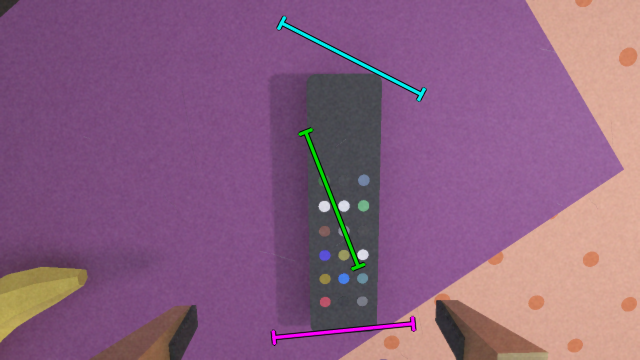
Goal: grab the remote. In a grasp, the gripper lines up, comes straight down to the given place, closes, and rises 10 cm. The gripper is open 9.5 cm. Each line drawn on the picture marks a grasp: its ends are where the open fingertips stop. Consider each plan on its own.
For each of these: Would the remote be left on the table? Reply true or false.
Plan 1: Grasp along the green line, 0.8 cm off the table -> true
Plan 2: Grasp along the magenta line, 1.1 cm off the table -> true
